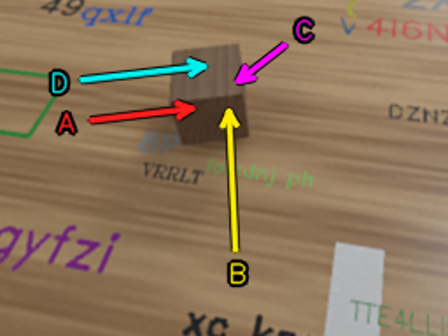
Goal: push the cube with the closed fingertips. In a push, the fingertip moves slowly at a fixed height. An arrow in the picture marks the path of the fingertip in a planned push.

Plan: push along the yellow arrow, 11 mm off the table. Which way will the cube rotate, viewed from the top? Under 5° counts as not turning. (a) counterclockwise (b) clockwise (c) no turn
a
